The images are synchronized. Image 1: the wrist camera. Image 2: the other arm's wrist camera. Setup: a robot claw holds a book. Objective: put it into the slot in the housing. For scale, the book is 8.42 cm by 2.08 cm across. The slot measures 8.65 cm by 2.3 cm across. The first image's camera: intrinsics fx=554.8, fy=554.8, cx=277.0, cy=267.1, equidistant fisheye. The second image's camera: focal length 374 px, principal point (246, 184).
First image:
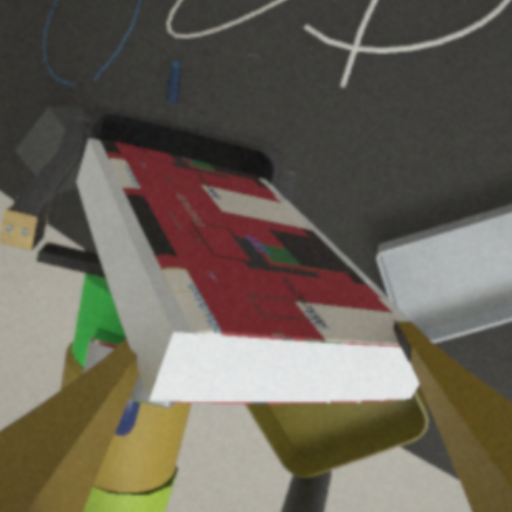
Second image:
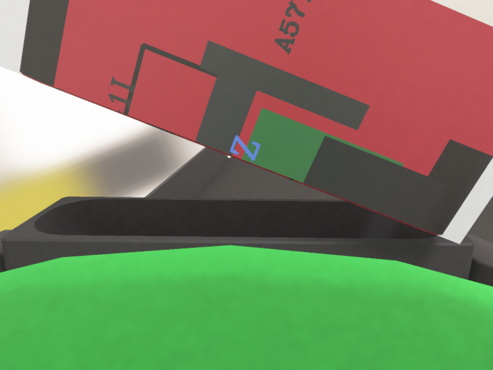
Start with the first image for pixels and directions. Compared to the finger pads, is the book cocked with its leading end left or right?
Left
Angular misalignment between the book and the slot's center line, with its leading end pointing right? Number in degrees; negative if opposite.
-17
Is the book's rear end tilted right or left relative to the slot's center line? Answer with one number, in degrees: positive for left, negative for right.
-17
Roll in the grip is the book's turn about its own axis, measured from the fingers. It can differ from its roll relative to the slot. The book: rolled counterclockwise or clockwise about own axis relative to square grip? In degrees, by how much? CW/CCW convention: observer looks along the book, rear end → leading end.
24° clockwise
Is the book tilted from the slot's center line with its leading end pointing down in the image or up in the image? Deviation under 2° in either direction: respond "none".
Up
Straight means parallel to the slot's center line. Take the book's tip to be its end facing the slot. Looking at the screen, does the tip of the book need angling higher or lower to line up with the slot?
Lower
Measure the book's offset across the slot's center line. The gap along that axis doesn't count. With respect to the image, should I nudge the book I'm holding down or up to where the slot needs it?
up
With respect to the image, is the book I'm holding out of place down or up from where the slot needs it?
down
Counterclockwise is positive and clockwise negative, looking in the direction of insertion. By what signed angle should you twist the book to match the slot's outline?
+4°
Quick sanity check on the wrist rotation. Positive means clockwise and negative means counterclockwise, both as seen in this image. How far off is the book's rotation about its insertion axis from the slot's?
4°
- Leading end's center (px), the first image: (177, 180)
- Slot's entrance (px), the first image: (181, 156)
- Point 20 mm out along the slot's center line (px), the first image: (180, 163)
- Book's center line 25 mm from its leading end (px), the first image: (194, 204)
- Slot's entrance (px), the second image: (240, 216)
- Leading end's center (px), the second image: (242, 144)
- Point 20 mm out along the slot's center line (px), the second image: (241, 125)
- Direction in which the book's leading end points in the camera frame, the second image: [-0.35, 0.87, 0.35]
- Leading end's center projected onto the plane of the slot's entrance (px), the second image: (241, 229)
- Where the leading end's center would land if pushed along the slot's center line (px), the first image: (178, 172)
